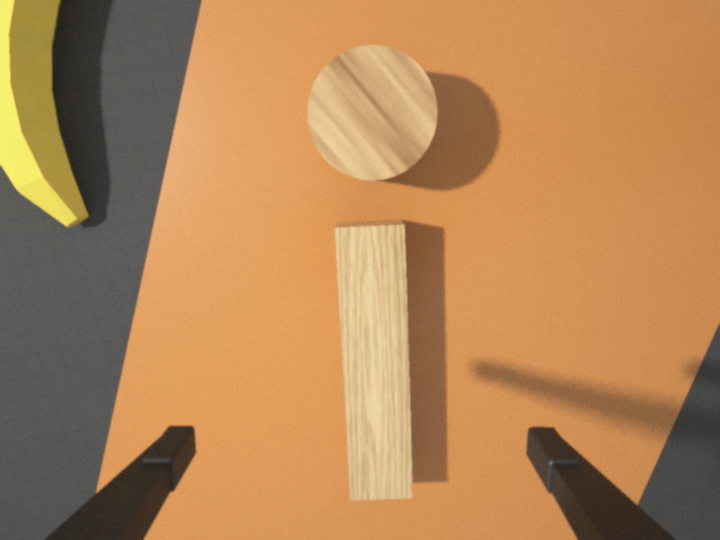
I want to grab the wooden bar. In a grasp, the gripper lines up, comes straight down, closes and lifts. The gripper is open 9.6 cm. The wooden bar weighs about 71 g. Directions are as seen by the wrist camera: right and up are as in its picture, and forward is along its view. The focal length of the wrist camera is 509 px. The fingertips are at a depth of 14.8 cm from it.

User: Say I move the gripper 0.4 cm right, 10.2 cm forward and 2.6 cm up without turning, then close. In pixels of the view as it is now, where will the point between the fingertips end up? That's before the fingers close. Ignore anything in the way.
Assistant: (368, 317)

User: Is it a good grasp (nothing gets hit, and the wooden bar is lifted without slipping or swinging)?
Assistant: Yes.
